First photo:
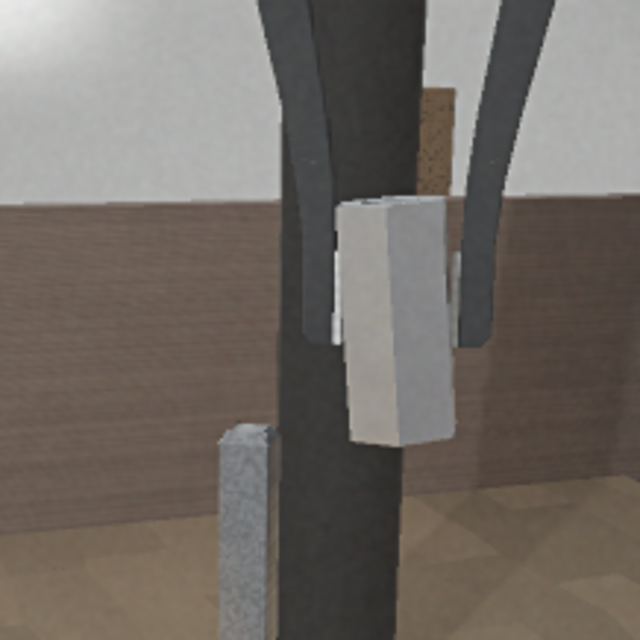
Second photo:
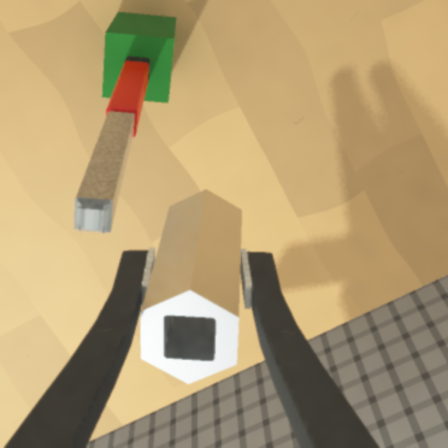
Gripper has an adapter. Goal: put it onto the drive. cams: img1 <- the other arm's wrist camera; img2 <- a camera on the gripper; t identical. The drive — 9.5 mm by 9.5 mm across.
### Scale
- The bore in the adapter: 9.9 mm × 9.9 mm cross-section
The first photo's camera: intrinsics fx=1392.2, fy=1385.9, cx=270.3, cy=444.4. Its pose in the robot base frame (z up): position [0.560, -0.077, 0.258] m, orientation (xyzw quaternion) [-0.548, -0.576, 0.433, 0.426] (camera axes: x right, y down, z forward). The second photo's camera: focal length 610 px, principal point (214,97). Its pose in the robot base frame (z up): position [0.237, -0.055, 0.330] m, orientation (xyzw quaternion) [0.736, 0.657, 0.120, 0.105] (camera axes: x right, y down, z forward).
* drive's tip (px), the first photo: (250,428)
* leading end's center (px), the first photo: (404,433)
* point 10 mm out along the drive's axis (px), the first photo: (251,375)
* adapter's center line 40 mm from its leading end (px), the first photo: (391,210)
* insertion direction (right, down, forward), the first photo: [-0.02, 0.96, 0.26]
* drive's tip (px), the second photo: (91,219)
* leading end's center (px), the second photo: (205,226)
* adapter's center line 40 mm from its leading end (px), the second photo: (190,332)
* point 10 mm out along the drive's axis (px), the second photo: (85,240)
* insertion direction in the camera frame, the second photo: [-0.04, -0.31, 0.95]
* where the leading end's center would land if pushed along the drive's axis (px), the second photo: (205,224)
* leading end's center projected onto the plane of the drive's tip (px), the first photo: (403,438)

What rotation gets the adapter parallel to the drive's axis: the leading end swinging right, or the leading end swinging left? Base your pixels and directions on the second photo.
left

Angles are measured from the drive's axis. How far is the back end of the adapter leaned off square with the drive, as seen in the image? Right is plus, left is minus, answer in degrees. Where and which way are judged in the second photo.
-6°

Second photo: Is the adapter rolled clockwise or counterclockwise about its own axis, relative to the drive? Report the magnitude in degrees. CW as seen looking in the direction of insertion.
counterclockwise, 4°

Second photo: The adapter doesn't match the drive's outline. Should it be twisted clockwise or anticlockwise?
clockwise

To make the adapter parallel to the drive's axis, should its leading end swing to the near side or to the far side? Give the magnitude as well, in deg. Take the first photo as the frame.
far side, 1°

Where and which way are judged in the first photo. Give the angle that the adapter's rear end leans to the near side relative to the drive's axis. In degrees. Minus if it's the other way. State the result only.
-1

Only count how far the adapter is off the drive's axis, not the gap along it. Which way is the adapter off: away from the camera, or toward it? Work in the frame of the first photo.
toward
